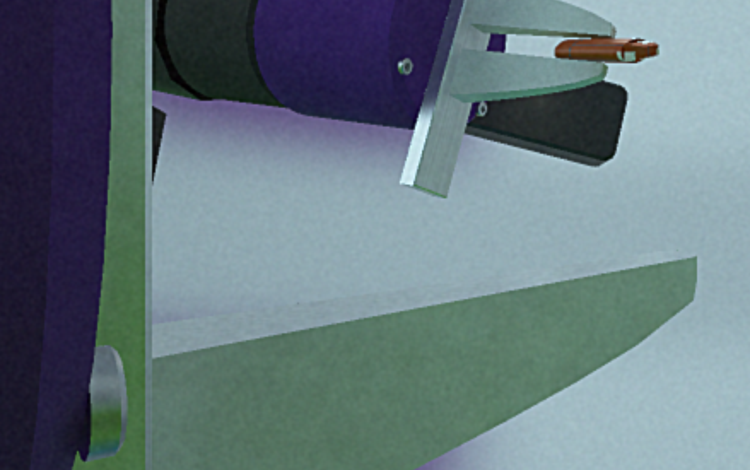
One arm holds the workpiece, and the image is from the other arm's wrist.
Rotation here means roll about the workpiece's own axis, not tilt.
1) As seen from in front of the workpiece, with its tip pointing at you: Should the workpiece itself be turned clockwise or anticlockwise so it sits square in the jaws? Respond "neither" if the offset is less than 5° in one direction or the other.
clockwise
